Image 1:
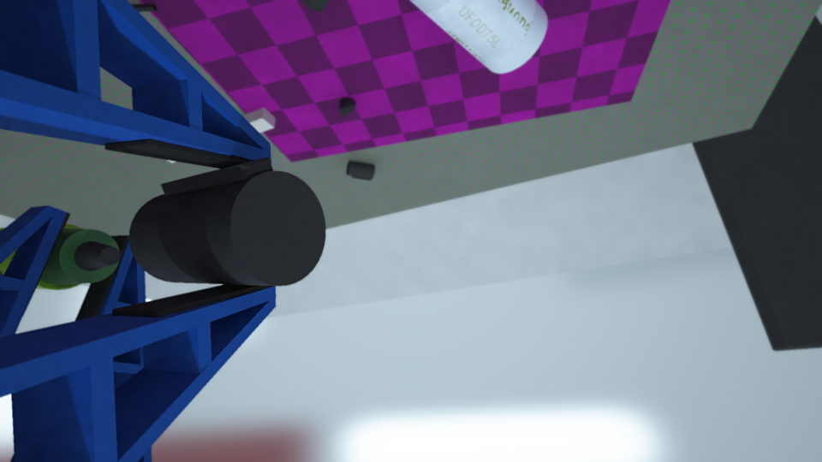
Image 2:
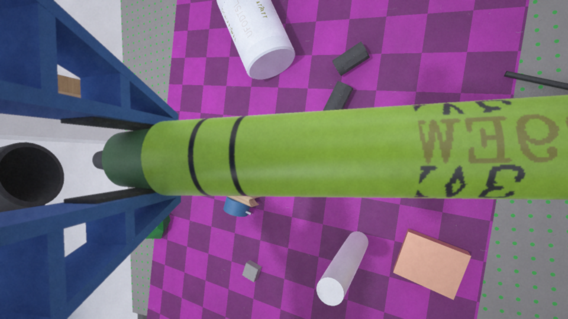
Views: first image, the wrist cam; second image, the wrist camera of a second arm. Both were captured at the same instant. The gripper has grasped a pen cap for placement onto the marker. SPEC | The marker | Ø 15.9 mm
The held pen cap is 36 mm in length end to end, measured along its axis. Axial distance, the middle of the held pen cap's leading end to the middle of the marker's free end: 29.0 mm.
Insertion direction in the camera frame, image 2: [0.97, -0.02, -0.24]
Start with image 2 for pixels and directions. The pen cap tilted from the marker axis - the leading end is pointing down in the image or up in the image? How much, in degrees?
Up, 10°
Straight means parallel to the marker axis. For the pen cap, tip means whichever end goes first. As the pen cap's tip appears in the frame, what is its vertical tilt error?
Tip tilted up
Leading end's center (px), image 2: [32, 174]
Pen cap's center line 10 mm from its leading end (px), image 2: [7, 180]
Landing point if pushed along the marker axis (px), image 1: [100, 240]
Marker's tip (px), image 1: [110, 255]
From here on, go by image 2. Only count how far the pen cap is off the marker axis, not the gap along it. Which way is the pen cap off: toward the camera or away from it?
Away from the camera, 2.9 mm.
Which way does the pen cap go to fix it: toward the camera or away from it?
Toward the camera, 2.9 mm.
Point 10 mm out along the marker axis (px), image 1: [135, 255]
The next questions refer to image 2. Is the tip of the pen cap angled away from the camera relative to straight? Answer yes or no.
yes
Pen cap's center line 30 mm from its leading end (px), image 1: [262, 230]
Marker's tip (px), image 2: [100, 160]
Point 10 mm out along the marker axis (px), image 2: [71, 160]
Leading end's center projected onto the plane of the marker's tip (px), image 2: [109, 173]
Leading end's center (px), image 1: [179, 237]
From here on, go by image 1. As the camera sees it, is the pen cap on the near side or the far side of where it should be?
the near side
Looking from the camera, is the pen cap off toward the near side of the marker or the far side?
Near side
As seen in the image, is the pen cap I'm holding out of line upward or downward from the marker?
upward
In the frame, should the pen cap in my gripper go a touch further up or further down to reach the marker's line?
down
